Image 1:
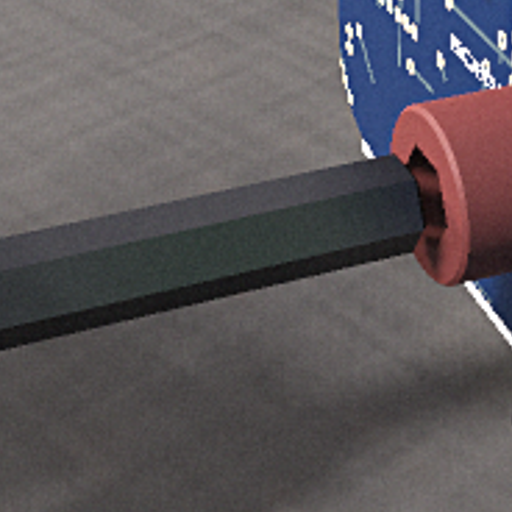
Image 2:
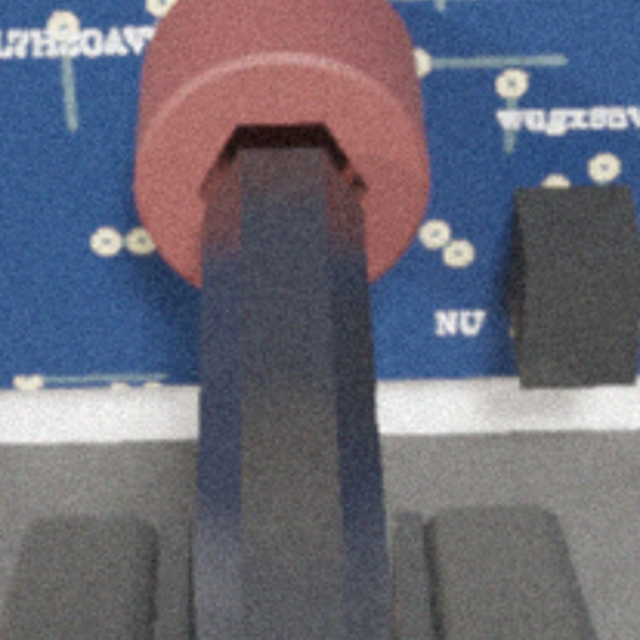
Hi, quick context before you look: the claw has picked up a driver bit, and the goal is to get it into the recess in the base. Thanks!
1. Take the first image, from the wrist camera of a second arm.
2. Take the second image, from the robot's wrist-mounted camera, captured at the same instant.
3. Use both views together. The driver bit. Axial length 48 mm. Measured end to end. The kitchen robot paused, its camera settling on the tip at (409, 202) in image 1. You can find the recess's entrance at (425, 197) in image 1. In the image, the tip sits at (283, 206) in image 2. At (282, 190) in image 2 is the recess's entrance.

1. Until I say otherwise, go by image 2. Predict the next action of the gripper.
It's lined up and straight, so slide it straight in.
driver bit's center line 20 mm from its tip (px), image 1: (181, 253)
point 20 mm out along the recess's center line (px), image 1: (198, 248)
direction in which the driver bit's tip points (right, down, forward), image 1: [0.92, -0.24, 0.32]
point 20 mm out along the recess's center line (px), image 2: (286, 413)
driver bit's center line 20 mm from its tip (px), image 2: (288, 433)
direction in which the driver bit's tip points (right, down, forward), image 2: [-0.01, -0.67, 0.74]
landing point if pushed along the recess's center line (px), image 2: (282, 191)
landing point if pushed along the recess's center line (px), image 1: (425, 198)
